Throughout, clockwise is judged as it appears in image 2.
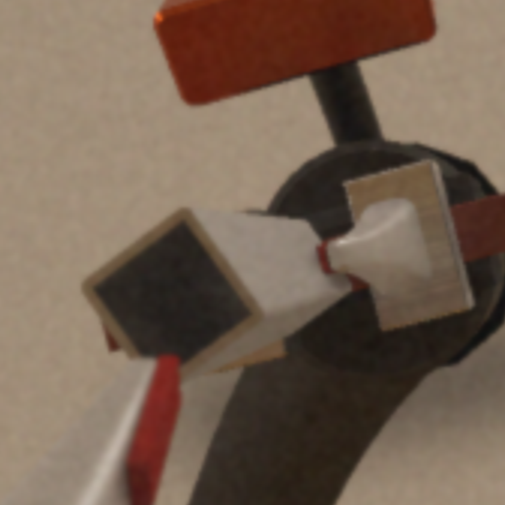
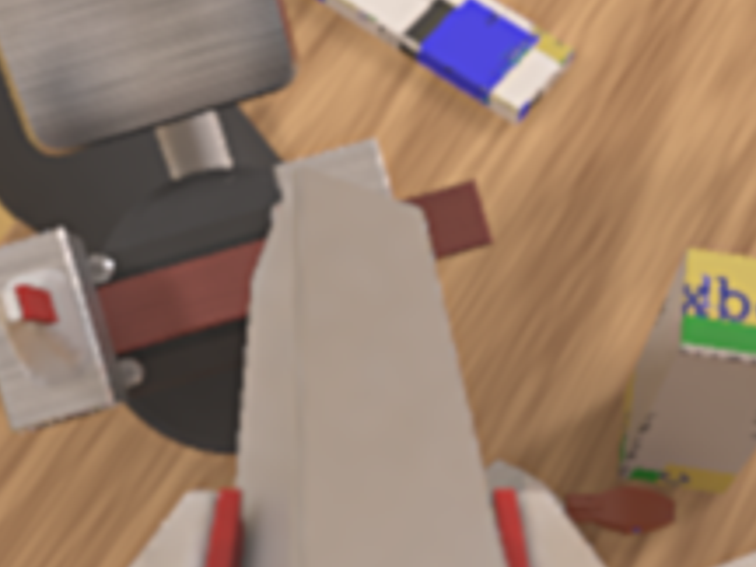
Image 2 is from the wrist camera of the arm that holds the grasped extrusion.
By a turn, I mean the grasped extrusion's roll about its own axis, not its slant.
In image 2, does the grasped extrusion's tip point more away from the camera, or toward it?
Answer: Away

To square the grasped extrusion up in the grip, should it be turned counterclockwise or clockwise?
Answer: Counterclockwise
